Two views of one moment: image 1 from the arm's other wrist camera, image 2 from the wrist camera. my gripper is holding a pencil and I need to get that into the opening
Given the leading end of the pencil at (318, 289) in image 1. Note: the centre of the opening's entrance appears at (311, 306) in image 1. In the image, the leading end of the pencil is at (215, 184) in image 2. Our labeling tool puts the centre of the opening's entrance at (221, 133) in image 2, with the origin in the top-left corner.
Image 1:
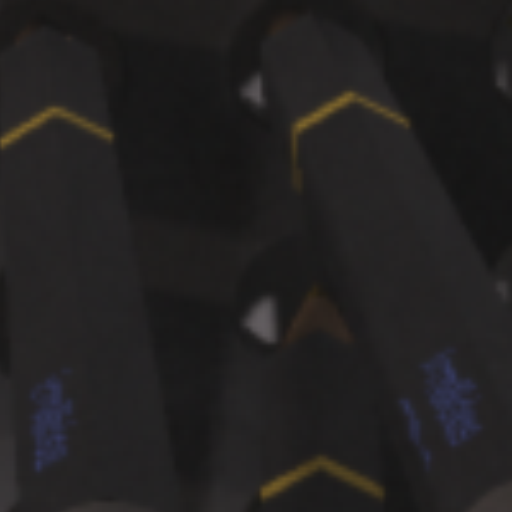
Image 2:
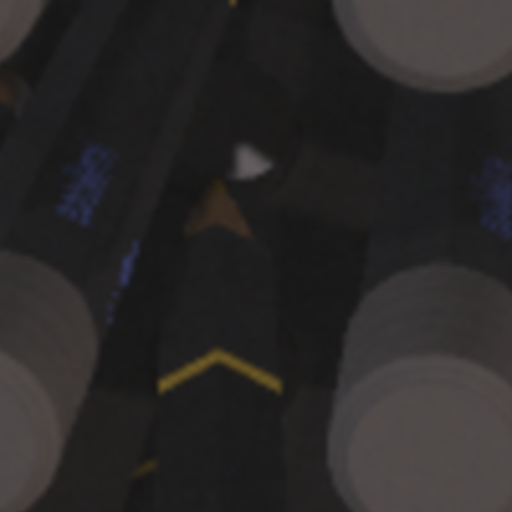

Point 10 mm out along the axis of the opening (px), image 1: (326, 346)
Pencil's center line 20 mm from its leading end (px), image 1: (319, 375)
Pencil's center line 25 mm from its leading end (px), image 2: (217, 292)
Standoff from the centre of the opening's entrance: 4.4 mm
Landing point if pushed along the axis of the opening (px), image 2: (221, 167)
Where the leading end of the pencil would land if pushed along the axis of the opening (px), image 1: (312, 273)

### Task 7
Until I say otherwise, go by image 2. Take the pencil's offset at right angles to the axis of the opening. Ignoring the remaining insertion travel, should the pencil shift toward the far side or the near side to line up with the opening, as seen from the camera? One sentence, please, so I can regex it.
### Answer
It should shift toward the near side.

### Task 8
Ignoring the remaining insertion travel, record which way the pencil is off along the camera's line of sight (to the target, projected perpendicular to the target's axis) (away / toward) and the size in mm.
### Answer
Away, 2.9 mm

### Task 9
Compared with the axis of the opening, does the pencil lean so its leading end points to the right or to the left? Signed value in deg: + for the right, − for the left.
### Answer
-6

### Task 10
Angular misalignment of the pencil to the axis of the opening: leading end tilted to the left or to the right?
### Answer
Left

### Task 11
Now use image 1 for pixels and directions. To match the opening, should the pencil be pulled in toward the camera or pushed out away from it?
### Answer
Pushed out

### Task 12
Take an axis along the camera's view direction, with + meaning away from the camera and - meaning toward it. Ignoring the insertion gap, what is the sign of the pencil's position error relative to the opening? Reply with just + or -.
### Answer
-
